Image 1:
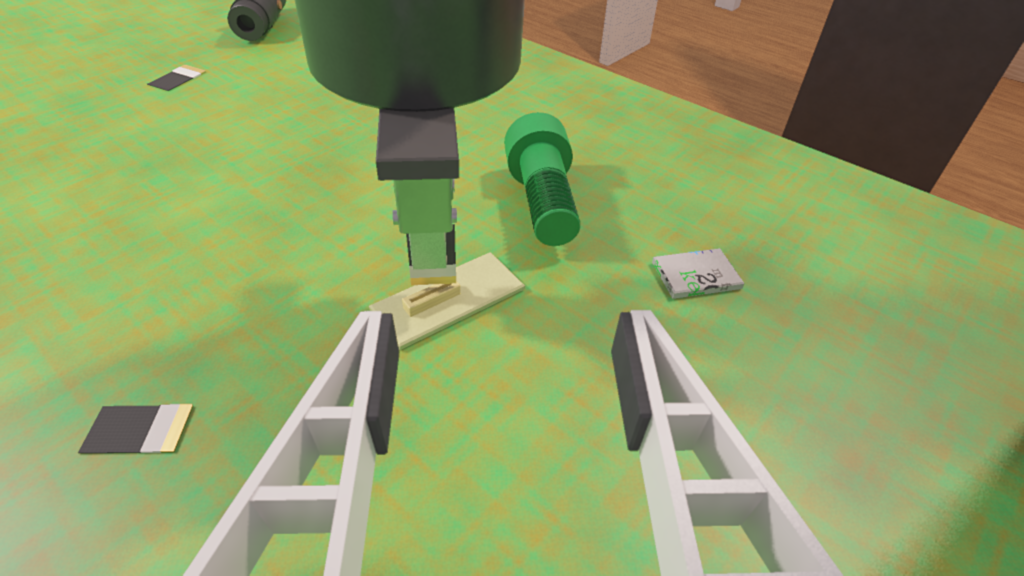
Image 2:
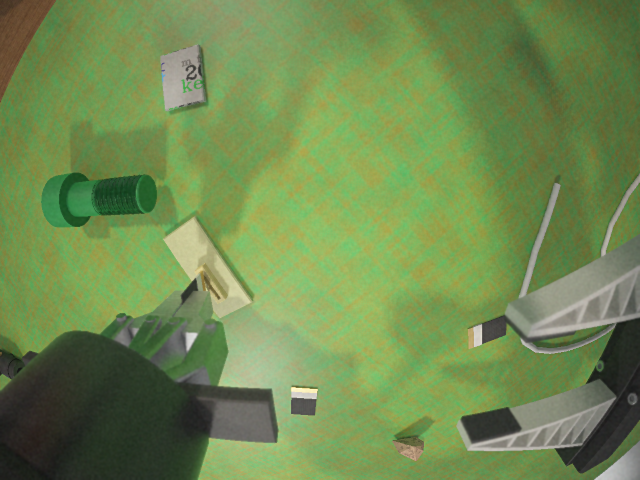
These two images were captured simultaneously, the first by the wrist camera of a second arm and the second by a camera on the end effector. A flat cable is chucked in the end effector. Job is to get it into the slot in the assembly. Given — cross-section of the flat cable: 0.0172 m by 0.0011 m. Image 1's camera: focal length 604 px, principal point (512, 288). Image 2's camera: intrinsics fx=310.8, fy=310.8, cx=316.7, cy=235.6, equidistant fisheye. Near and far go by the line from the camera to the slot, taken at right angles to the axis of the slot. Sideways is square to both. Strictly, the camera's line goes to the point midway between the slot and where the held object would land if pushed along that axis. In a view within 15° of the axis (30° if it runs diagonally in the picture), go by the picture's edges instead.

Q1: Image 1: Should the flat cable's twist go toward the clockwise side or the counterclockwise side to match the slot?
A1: counterclockwise

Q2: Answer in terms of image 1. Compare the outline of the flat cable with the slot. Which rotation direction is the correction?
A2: Counterclockwise

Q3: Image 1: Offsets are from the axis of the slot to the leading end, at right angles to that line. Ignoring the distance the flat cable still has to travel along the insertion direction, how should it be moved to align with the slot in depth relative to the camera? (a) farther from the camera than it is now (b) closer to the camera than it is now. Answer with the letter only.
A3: b

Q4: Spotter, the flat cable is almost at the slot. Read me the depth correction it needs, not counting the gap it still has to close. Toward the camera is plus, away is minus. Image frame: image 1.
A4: +2.4 mm

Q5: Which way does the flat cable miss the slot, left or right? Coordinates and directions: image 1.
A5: right
